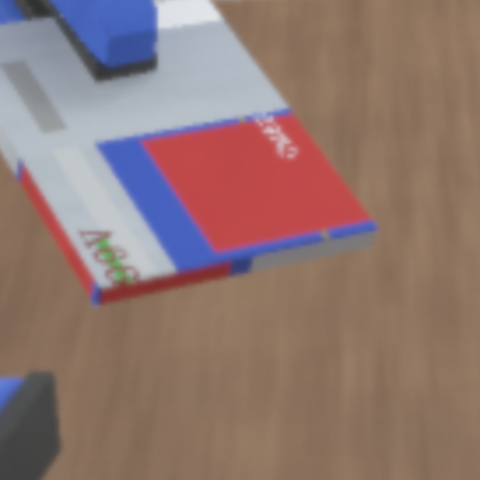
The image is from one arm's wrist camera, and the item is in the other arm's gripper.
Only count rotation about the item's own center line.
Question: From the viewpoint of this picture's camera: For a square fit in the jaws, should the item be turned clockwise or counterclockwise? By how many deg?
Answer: counterclockwise, 3°
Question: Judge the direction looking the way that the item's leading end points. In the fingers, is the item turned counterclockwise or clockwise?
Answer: counterclockwise
